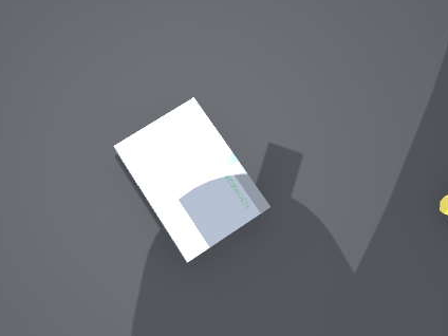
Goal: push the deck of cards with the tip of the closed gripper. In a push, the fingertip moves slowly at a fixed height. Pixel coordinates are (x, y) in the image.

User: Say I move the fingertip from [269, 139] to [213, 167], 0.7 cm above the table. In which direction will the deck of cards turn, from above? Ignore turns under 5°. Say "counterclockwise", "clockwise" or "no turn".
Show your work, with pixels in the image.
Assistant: In the image, it goes mostly left.
The center of mass is at [190, 178].
The push's line passes through the center of mass.
Pushing left, through the center of mass, slides it with almost no turn.
Answer: no turn
